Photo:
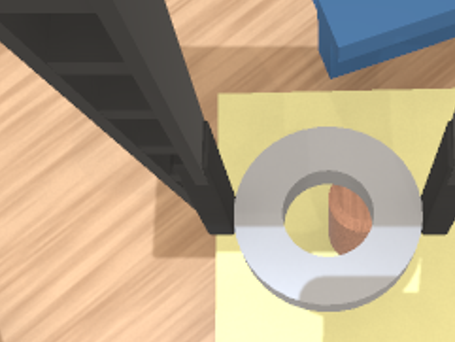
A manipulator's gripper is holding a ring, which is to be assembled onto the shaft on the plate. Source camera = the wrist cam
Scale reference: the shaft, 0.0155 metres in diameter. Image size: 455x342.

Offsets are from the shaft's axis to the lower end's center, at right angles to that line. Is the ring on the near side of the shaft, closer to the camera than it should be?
Yes

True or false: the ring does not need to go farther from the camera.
False

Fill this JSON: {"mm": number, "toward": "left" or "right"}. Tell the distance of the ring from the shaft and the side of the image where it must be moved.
{"mm": 7.2, "toward": "right"}
